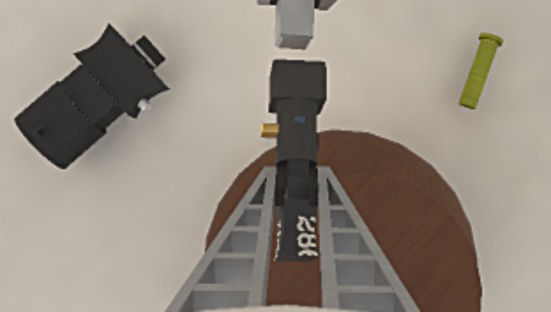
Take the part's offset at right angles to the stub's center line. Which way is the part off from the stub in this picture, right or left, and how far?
Right, 1.0 mm
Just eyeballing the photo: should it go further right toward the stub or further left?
It should go further left.
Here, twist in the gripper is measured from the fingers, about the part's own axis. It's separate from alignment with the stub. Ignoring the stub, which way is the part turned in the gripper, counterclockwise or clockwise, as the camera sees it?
It's turned clockwise in the gripper.
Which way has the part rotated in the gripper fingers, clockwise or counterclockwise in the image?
Clockwise
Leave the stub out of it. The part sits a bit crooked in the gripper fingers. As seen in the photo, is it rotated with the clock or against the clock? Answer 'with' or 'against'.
with
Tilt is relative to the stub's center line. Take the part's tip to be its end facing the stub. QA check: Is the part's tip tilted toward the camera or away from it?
The tip is tilted 3° away from the camera.
